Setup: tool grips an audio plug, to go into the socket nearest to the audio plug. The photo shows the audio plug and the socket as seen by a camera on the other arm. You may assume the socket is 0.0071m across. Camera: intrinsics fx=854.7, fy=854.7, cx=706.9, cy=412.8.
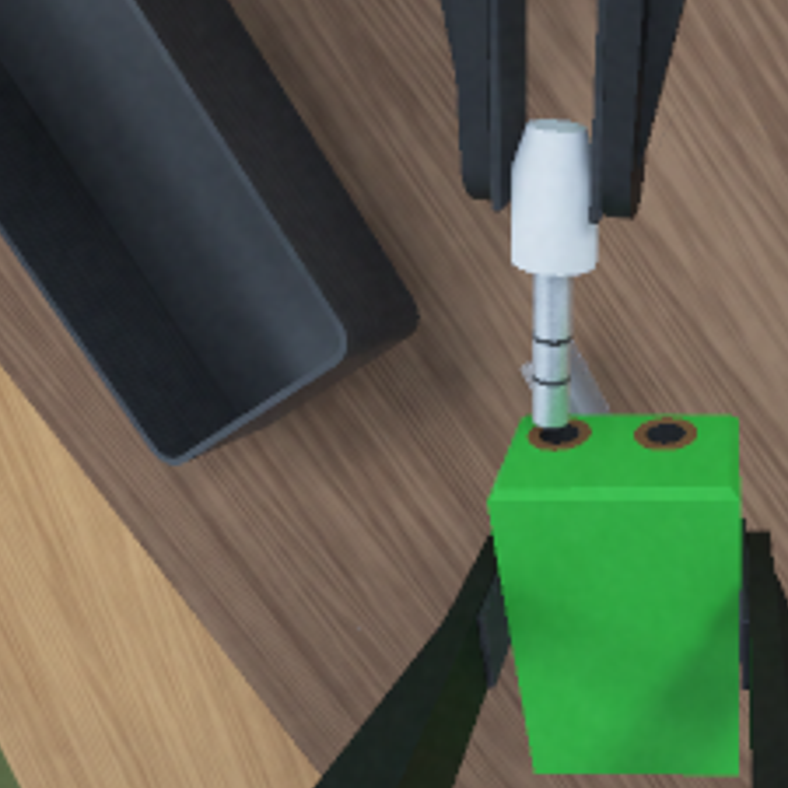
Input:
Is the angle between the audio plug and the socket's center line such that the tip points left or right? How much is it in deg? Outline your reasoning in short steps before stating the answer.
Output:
Tip at (550, 423)
50 mm back along its center line: (556, 131)
If it were straight, that would be at (514, 130)
The difference has a component of 41.5 px right
At about 6.88 px/mm, that's 41.5 / 6.88 = 6.0 mm
Its tail end leans asin(6.0 / 50) = 7° that way, so its tip points left
Answer: left, 7°

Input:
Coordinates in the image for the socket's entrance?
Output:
(559, 433)

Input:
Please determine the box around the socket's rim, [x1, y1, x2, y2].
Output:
[539, 423, 579, 444]

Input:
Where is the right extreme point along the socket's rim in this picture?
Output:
(579, 431)

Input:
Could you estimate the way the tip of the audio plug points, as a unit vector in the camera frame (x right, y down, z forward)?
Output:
[-0.11, 0.87, 0.48]

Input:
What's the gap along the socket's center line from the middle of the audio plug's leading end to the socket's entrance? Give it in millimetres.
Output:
2.5 mm

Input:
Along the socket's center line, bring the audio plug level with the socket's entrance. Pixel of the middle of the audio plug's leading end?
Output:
(552, 435)

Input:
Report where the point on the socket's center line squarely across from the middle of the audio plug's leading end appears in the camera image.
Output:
(558, 421)

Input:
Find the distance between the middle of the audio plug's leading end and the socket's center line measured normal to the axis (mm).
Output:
1.3 mm
